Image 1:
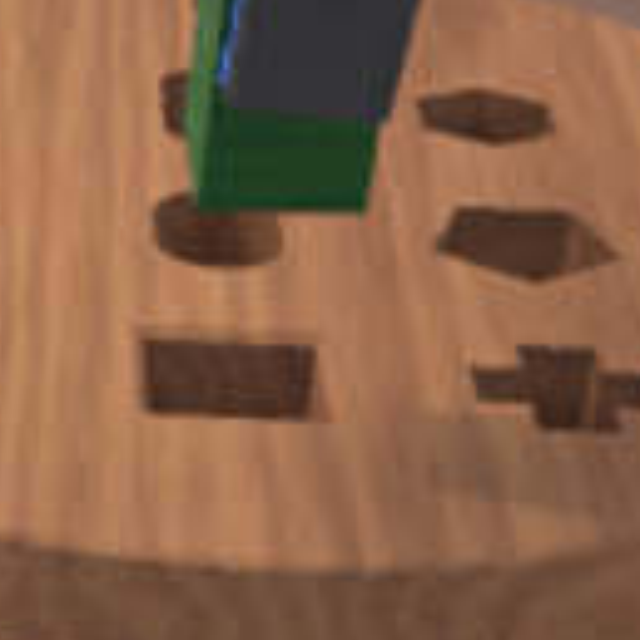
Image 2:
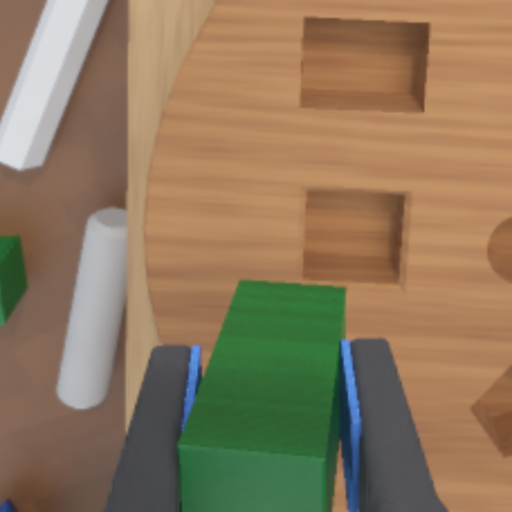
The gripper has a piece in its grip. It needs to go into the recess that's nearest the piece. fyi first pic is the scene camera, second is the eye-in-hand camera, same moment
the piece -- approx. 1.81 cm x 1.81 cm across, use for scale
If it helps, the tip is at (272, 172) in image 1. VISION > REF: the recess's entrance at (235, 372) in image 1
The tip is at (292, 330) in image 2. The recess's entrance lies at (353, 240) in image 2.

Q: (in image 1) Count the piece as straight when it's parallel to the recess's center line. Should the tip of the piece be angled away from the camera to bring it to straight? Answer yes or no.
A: no

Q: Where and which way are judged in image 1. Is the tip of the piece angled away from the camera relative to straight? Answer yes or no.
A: yes

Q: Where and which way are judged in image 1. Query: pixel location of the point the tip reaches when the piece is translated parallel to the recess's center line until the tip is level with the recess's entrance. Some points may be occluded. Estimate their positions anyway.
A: (240, 418)

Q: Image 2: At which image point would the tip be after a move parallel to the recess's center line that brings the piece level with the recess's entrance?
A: (298, 237)

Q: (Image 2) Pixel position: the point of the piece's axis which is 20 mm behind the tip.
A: (273, 418)

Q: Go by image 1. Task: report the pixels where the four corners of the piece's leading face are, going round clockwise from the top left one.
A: (182, 130), (346, 132), (366, 216), (196, 213)

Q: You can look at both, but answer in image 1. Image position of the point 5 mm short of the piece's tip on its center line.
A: (278, 132)

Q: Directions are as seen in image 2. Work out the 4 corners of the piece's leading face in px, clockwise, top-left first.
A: (240, 278), (346, 285), (345, 383), (241, 374)

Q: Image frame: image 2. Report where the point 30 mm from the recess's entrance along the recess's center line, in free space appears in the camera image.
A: (361, 332)

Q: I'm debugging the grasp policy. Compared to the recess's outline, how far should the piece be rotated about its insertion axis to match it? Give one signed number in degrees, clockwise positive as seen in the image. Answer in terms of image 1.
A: 2.7°

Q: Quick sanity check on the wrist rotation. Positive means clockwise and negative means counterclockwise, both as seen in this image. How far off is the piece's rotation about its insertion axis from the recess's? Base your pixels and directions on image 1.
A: -2.7°

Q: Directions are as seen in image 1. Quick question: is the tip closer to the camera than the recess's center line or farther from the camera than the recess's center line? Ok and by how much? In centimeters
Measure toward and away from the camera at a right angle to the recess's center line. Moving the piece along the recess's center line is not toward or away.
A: 1.2 cm closer

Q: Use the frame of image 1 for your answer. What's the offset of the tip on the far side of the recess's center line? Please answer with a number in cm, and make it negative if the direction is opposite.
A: -1.2

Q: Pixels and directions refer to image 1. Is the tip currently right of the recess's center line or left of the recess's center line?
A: right

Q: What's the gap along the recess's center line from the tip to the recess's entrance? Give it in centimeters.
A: 3.1 cm

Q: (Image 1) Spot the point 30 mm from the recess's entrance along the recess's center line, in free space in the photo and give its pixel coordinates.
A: (265, 135)

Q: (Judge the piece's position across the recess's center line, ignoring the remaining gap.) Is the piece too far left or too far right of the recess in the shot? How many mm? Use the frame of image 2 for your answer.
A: Left, 12 mm
